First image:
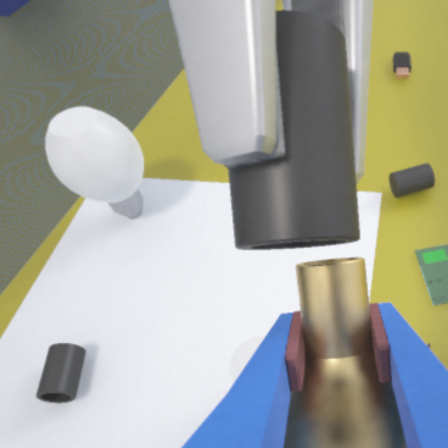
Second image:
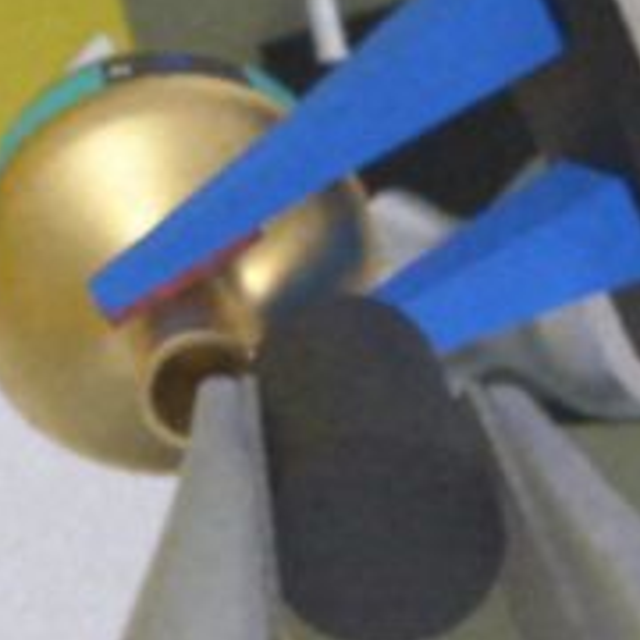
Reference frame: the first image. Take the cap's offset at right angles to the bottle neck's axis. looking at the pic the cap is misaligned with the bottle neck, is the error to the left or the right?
to the left
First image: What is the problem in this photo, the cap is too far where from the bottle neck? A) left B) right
A
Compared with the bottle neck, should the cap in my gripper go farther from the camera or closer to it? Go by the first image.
It should go farther from the camera.
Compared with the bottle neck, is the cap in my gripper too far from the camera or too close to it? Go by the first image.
It's too close to the camera.
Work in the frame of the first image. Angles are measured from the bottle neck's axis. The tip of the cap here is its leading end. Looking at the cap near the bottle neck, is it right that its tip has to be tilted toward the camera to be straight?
No
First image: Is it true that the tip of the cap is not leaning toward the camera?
No
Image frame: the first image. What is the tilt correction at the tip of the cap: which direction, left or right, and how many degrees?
Right, 2°
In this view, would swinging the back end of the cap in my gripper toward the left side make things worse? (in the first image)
No
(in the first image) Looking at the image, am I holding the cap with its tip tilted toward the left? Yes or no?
Yes
